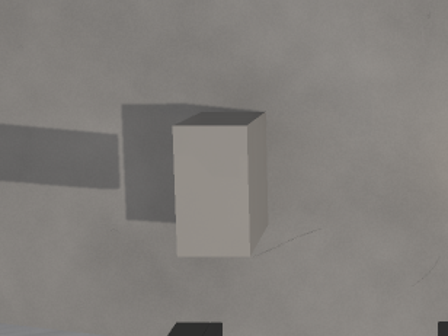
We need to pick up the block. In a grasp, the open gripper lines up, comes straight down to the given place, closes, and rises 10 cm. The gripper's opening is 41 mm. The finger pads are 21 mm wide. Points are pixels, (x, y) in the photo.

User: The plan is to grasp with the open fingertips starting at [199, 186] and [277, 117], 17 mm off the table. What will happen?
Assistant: A finger hits the block on the way in.
